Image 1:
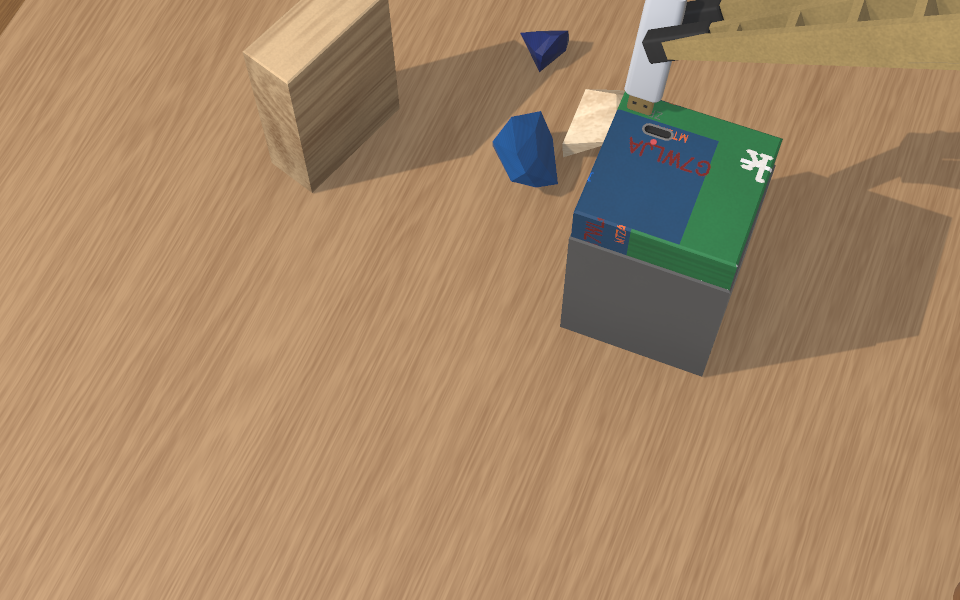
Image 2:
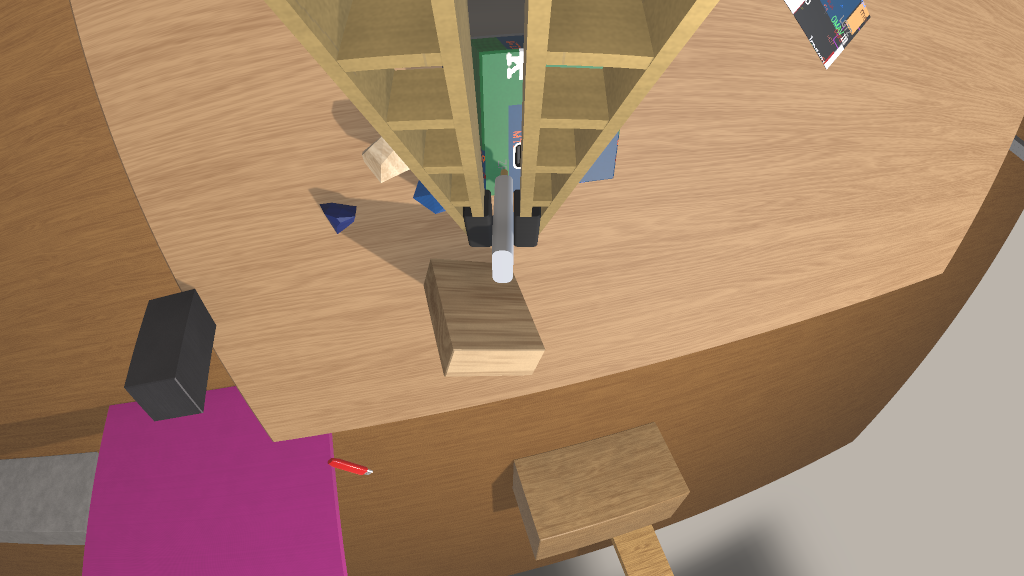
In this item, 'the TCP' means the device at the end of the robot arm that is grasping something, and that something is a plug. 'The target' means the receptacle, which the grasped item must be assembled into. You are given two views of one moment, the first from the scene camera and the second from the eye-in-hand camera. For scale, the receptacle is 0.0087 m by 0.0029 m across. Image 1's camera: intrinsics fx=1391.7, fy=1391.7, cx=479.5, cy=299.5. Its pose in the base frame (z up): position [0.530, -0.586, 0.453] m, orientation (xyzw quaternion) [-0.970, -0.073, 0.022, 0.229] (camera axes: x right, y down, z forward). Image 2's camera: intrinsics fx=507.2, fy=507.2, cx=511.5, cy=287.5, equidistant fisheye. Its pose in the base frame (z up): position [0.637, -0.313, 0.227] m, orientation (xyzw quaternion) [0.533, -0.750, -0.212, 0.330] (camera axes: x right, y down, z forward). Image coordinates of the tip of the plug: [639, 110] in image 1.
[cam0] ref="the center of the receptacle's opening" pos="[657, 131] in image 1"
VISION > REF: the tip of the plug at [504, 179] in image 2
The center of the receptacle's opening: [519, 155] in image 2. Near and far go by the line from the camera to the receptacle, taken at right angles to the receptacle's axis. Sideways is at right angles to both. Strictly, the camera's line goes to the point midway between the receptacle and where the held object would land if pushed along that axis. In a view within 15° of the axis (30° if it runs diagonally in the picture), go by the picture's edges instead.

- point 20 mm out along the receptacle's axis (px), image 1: [664, 95]
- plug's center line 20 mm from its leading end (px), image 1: [651, 61]
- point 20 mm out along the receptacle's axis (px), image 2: [537, 186]
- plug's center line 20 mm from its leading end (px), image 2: [503, 212]
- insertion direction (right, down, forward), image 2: [-0.27, -0.67, 0.69]
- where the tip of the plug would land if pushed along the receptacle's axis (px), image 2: [504, 178]
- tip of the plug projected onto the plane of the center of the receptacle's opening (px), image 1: [638, 111]
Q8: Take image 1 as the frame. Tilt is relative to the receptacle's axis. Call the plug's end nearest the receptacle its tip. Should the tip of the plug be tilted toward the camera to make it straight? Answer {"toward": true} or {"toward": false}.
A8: {"toward": false}
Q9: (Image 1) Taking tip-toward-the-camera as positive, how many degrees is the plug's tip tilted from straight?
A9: 15 degrees
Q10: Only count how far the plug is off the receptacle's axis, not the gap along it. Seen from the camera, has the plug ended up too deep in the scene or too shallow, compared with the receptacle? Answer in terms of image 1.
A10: Too deep
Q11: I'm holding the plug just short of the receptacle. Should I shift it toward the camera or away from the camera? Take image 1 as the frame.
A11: I should shift it toward the camera.
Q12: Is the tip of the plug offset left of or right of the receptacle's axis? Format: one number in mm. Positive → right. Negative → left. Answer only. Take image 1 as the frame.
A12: -7
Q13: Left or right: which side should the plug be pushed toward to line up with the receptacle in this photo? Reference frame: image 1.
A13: right
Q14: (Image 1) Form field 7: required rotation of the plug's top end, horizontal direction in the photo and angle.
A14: Left, 3°
